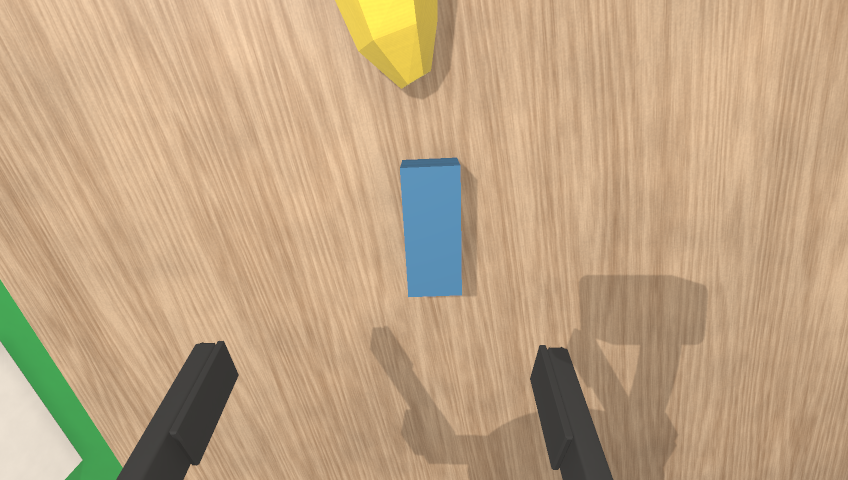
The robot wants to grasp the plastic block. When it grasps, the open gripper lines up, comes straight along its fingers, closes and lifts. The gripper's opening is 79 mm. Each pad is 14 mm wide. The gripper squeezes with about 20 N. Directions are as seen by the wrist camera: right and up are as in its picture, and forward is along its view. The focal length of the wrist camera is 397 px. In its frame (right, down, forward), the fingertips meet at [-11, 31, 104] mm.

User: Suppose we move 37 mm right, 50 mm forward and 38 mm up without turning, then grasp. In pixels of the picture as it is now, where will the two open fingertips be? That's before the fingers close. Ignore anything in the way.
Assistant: [390, 221] and [595, 224]

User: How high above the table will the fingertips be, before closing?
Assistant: 9 mm

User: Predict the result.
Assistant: It's held firmly, and lifts cleanly.

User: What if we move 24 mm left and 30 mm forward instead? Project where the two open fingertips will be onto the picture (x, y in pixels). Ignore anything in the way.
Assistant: [205, 332] and [439, 335]

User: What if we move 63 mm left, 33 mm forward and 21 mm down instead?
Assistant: [95, 390] and [324, 393]
